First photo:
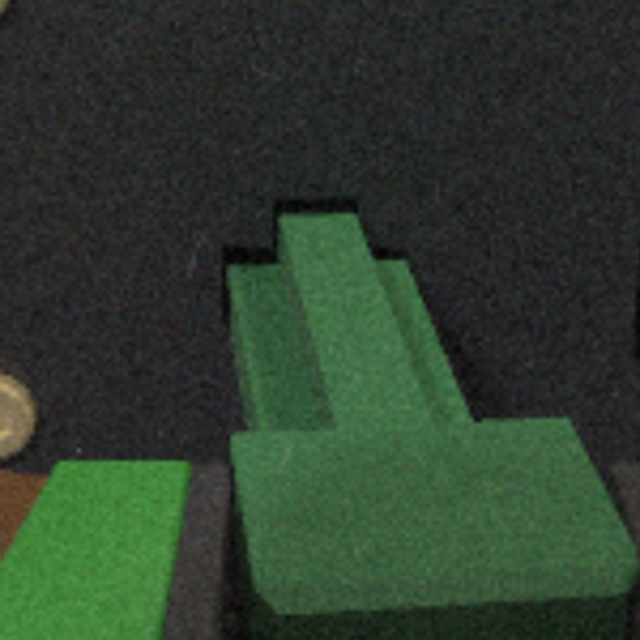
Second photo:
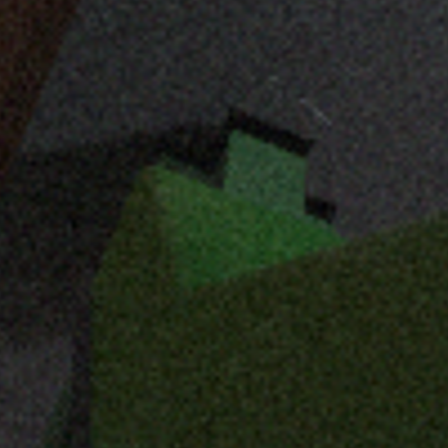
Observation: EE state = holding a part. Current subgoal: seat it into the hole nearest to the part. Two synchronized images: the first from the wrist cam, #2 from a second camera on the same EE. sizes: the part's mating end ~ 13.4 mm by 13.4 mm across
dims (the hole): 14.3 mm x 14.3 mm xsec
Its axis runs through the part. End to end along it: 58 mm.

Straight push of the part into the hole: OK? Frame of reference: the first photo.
Not yet. Swing the part's tail end 7.3° left and 4.1° to the near side, pivoting on its leading end. Then push it straight in.
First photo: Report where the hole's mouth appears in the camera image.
[314, 288]
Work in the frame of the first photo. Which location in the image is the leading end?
[317, 298]
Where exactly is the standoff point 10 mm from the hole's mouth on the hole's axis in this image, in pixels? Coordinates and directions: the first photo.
[312, 331]
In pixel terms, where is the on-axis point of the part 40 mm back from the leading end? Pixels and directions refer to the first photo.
[395, 565]
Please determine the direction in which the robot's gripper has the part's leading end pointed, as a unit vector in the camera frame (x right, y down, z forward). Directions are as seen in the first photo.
[-0.12, -0.47, 0.88]
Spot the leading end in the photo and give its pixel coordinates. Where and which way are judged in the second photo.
[232, 223]
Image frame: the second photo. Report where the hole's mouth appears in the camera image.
[232, 211]
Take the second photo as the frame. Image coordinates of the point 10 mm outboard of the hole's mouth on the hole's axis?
[241, 256]
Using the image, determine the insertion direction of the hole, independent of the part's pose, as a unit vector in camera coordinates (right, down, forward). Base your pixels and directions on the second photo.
[0.00, -0.40, 0.92]
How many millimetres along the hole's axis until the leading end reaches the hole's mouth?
2.3 mm
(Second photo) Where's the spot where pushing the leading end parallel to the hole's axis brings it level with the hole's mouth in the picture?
[230, 214]
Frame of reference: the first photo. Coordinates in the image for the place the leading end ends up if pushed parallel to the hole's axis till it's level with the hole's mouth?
[317, 288]
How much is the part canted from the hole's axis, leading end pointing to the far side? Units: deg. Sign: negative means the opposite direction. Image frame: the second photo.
-3.4
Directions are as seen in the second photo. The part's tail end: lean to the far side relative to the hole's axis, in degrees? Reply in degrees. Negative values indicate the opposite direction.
3.4
